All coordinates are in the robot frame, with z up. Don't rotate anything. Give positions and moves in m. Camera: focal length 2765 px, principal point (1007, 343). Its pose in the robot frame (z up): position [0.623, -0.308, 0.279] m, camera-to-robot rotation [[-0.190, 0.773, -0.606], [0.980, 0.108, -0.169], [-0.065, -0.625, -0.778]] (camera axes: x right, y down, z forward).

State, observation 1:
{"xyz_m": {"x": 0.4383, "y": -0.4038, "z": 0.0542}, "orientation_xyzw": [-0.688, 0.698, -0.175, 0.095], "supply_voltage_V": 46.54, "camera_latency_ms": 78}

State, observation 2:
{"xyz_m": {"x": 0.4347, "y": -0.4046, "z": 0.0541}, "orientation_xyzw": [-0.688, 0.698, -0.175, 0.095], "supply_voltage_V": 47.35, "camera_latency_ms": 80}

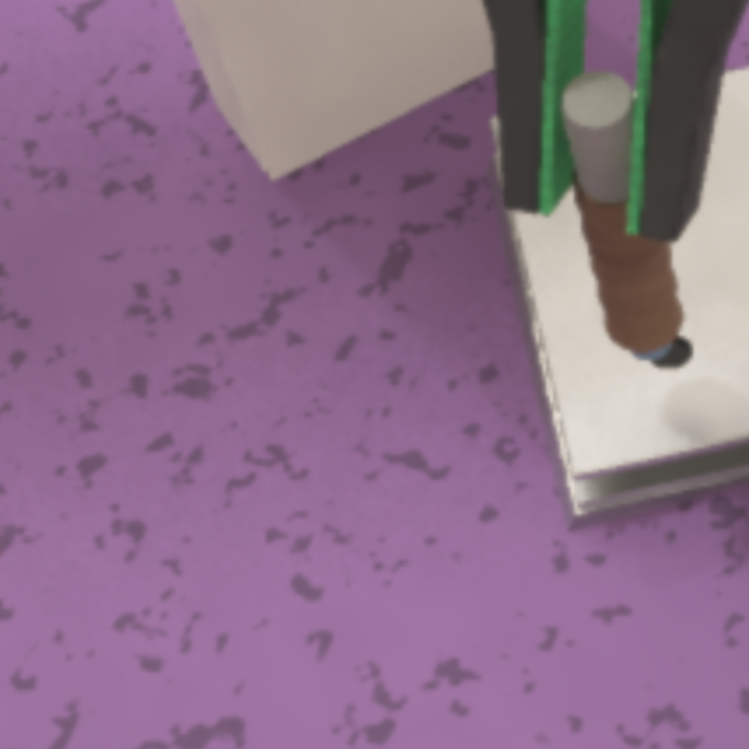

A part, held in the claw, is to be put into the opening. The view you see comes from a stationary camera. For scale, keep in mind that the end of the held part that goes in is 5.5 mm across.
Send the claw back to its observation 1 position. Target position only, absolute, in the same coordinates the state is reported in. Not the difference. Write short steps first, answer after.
Now at {"x": 0.4347, "y": -0.4046, "z": 0.0541}
Move by {"x": 0.0036, "y": 0.0008, "z": 0.0001}
x: 0.4347 + 0.0036 = 0.4383
y: -0.4046 + 0.0008 = -0.4038
z: 0.0541 + 0.0001 = 0.0542
Final answer: {"x": 0.4383, "y": -0.4038, "z": 0.0542}
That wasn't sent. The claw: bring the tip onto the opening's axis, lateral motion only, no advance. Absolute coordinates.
{"x": 0.4278, "y": -0.4048, "z": 0.0539}
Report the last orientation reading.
[-0.688, 0.698, -0.175, 0.095]
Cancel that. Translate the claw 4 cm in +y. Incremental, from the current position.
{"x": 0.0000, "y": 0.0400, "z": 0.0000}
